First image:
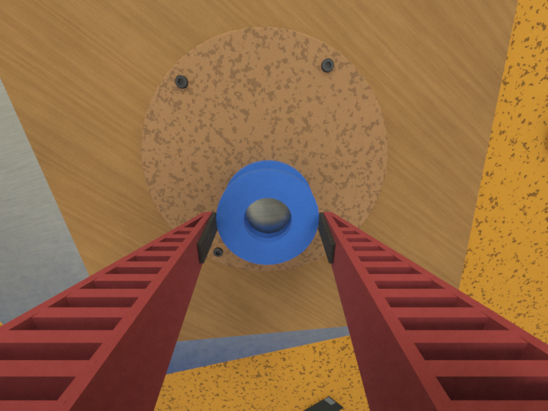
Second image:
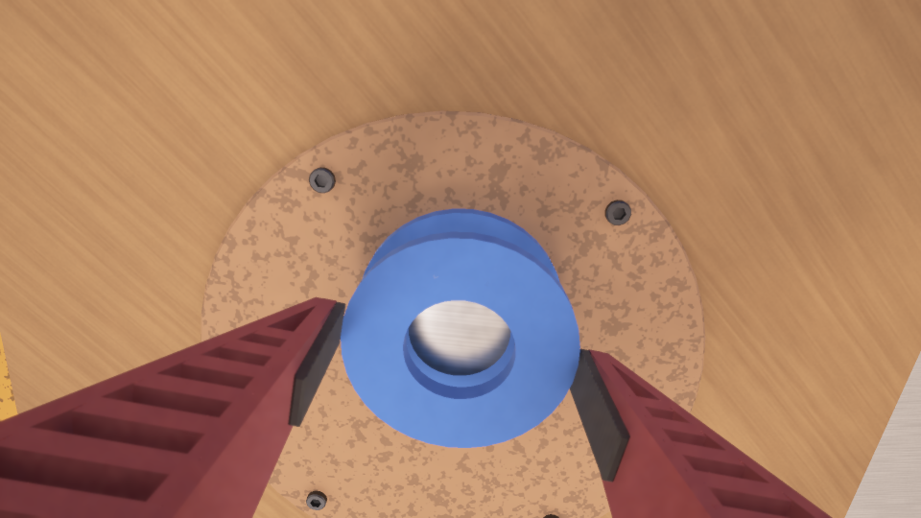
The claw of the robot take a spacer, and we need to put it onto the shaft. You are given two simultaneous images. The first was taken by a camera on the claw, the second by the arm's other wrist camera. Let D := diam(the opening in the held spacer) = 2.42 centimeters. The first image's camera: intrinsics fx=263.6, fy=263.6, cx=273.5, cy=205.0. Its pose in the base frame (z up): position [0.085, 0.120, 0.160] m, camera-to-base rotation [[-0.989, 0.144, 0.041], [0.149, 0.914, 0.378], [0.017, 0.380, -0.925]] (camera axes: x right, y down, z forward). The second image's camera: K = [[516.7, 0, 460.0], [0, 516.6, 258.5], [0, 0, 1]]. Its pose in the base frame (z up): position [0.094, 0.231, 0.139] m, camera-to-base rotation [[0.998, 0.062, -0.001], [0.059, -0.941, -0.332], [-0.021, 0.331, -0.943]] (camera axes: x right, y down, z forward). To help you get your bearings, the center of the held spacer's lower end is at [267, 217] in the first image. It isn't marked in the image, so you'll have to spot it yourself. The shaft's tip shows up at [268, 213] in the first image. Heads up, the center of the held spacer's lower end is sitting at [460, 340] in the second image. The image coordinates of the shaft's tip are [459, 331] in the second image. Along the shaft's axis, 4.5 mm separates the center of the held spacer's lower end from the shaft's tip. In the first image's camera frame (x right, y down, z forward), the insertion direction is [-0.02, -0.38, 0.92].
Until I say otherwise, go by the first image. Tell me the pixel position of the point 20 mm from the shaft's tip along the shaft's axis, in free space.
[268, 231]

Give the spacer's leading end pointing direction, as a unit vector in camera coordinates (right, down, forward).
[-0.04, -0.35, 0.93]

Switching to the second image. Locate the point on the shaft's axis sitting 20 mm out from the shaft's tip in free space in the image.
[457, 379]

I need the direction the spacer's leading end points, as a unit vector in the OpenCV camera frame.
[0.05, -0.35, 0.93]

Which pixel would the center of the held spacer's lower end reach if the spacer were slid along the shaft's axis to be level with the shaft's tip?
[460, 331]

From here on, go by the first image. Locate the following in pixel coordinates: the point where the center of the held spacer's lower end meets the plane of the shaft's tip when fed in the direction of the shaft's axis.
[267, 213]

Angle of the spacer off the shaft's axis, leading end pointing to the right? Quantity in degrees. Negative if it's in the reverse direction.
-1

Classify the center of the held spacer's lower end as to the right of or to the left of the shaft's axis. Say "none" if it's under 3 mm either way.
none

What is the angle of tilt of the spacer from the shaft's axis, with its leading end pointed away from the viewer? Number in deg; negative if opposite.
2

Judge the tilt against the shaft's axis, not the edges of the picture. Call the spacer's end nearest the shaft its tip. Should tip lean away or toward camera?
toward

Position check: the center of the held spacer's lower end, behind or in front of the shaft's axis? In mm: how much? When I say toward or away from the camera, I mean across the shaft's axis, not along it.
0.0 mm
